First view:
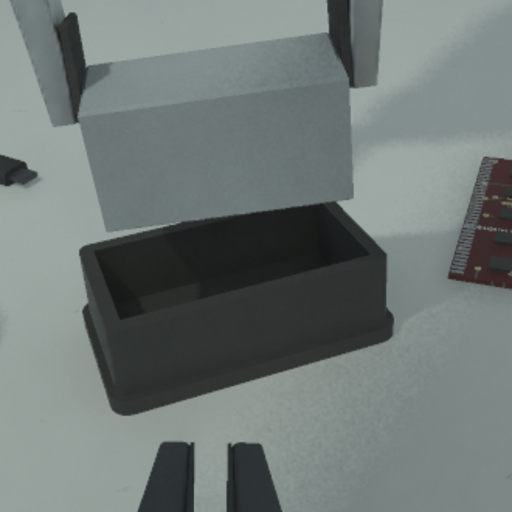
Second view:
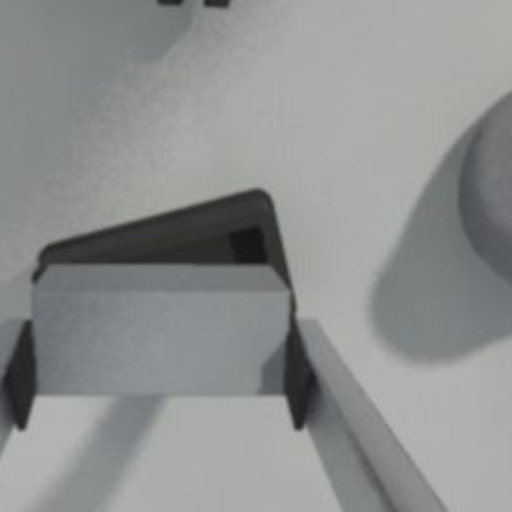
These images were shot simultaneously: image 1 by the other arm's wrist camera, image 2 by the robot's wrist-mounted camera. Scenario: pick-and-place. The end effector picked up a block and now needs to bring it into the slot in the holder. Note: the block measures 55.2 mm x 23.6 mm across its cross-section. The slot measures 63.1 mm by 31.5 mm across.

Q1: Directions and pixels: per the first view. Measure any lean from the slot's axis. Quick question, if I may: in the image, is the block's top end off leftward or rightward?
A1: It is off 3° leftward.
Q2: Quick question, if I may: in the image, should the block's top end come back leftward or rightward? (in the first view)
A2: It should come back 3° rightward.
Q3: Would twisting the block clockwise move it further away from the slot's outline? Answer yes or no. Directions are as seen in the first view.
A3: Yes
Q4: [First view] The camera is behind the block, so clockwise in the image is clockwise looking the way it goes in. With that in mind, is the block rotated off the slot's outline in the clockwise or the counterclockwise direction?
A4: It's rotated off in the clockwise direction.
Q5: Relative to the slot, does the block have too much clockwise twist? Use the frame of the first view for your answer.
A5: Yes.
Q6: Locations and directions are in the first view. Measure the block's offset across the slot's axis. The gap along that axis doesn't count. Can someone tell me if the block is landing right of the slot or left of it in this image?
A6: It's landing right of it.
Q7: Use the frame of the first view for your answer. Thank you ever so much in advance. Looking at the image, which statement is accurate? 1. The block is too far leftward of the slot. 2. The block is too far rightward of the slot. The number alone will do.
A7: 2
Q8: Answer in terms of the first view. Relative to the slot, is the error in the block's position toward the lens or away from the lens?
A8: Toward the lens
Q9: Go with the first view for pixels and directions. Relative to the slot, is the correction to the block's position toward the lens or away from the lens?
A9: Away from the lens
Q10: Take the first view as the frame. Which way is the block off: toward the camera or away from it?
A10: Toward the camera, 6.0 mm.
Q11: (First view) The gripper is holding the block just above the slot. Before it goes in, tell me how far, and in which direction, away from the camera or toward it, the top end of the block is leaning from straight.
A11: 5 degrees, toward the camera
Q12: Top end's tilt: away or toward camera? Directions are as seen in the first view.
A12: toward
